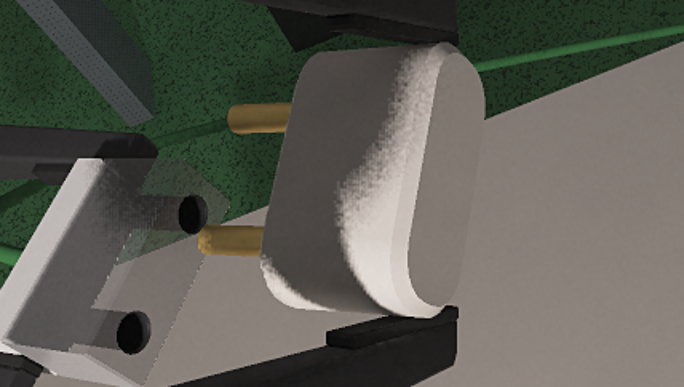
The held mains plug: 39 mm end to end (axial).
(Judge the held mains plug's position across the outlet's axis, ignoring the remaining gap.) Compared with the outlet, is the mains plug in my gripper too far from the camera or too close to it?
It's too far from the camera.
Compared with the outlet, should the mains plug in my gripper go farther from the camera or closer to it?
It should go closer to the camera.
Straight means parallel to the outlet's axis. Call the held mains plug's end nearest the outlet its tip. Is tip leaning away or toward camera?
toward
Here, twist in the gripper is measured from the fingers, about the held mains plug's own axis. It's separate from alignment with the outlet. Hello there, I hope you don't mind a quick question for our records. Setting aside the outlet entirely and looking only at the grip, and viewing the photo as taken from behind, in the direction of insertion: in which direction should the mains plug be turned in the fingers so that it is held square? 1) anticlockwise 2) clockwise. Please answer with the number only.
1
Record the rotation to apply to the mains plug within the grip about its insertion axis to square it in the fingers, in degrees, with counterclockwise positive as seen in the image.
+21°
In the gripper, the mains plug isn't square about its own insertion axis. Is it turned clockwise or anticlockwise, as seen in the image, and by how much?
clockwise, 21°
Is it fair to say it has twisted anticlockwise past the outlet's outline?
Yes
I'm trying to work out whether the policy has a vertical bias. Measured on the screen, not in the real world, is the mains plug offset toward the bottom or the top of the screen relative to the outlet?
Top
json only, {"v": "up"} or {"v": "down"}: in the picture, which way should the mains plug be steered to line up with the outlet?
{"v": "down"}
